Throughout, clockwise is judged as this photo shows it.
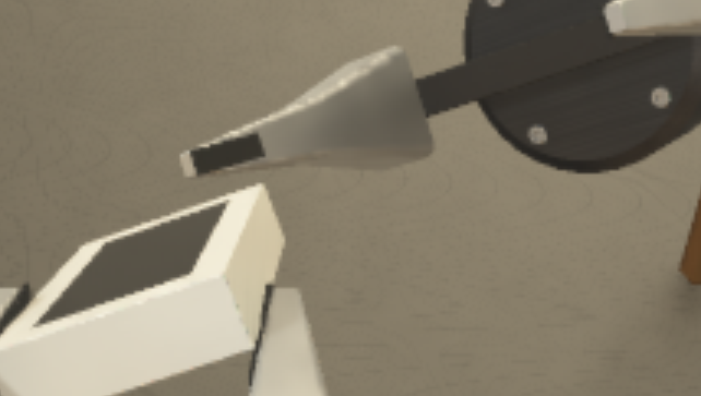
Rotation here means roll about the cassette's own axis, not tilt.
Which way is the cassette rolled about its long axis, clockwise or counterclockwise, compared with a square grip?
Counterclockwise

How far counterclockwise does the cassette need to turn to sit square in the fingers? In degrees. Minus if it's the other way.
-19
